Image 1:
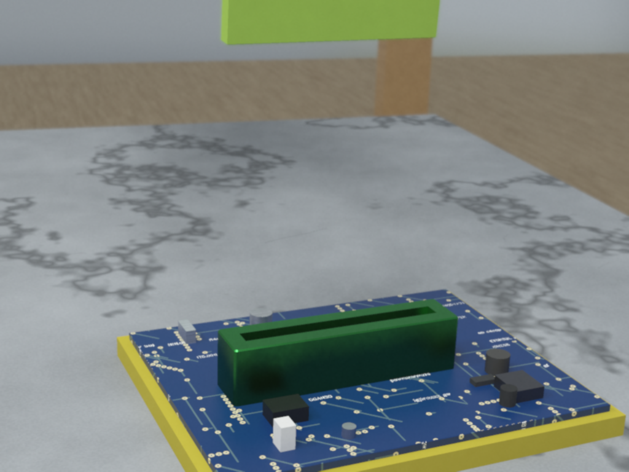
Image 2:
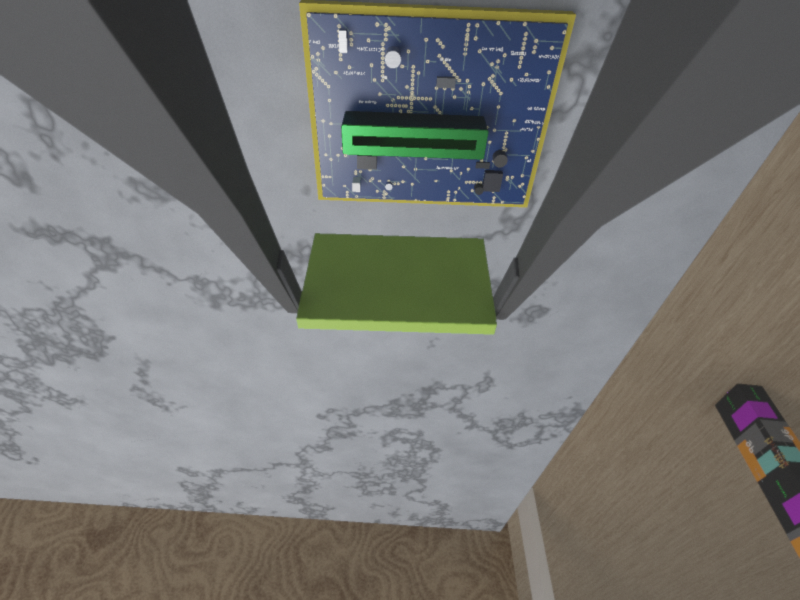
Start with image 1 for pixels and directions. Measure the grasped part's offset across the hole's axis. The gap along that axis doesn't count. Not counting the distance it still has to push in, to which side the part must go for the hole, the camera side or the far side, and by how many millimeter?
To the far side, 1.8 mm.
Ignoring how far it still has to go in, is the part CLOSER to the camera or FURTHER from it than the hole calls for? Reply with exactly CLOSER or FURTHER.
CLOSER
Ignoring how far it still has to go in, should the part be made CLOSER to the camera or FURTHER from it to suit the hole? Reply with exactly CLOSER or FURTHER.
FURTHER
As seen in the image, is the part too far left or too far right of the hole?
Too far left
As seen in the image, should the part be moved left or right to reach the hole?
Right
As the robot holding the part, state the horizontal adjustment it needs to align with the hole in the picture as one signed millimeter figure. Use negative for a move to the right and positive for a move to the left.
-5.7 mm
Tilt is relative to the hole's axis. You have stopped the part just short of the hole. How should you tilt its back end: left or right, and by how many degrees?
Left, 1.8°
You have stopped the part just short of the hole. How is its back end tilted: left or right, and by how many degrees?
Right, 1.8°
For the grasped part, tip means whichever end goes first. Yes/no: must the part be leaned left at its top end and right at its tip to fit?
yes
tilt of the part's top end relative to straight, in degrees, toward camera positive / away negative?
+4.0°
